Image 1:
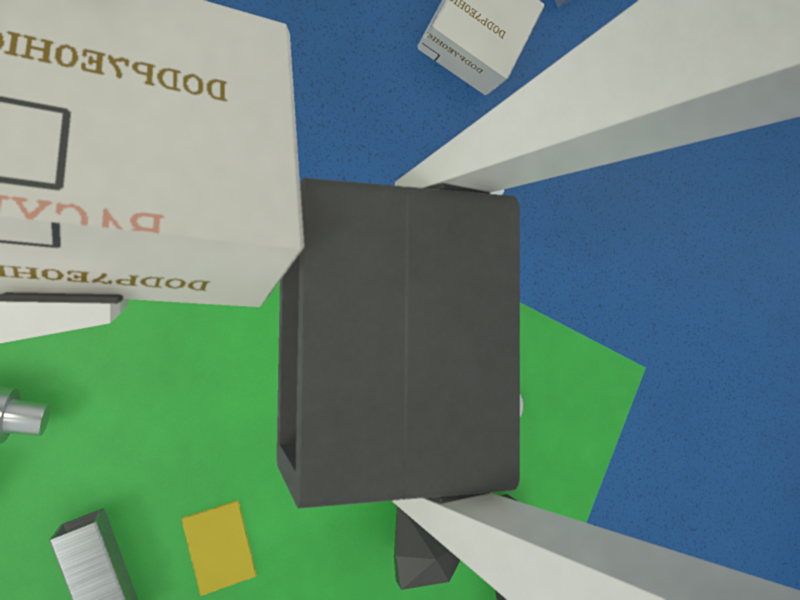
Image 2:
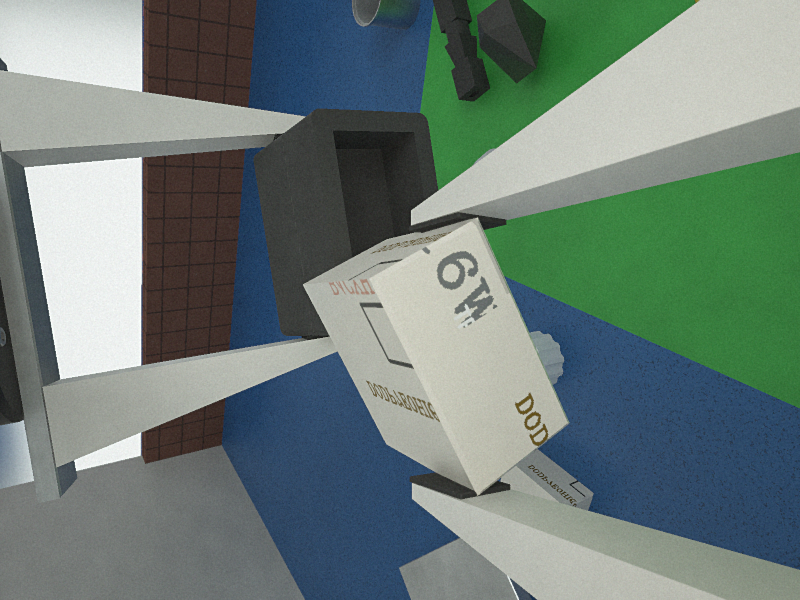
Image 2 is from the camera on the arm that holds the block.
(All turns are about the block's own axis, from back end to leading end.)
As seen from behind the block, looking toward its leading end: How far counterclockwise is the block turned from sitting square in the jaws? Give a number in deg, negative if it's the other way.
29.9
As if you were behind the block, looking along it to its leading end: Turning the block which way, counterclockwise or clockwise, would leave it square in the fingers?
clockwise
